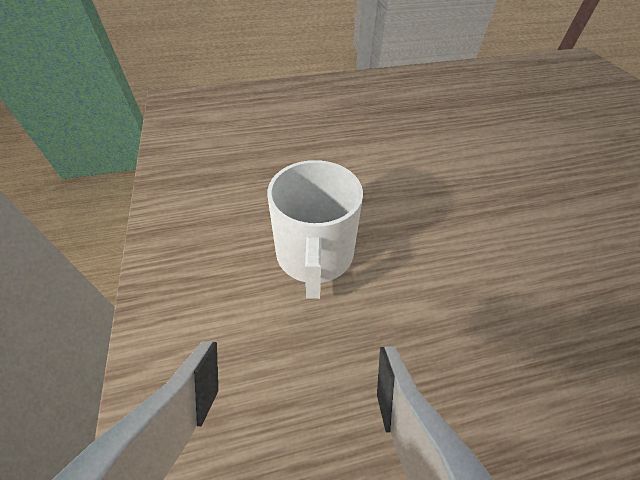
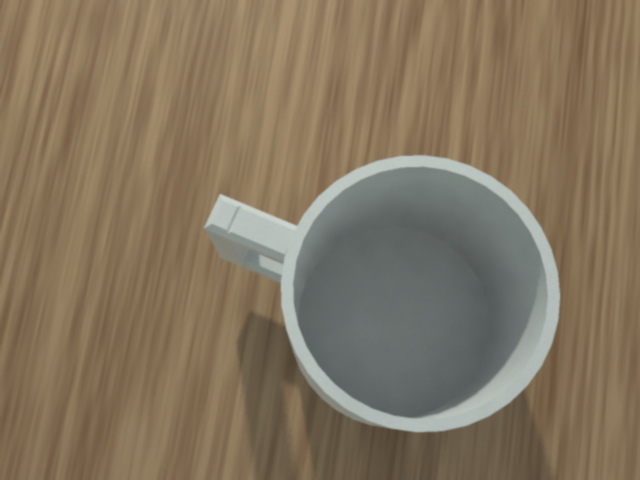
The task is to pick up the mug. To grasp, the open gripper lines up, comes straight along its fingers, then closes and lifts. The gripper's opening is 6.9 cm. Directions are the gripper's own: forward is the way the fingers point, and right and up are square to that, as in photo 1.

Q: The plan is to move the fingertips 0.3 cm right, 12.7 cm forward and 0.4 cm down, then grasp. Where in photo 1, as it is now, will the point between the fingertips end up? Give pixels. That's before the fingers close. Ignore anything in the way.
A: (313, 282)

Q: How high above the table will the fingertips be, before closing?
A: 4.7 cm

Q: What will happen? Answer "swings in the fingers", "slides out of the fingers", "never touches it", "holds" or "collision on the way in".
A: holds

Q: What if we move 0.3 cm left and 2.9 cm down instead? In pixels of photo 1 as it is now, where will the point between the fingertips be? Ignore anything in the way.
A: (289, 427)

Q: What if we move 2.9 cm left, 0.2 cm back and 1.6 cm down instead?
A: (230, 402)

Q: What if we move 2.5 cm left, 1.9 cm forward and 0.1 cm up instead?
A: (250, 342)

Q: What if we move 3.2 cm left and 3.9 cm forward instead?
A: (244, 326)

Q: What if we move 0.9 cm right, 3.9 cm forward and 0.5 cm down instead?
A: (319, 337)

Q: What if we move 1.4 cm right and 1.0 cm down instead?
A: (329, 391)

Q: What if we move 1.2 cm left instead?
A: (271, 368)

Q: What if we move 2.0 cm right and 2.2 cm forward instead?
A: (342, 345)
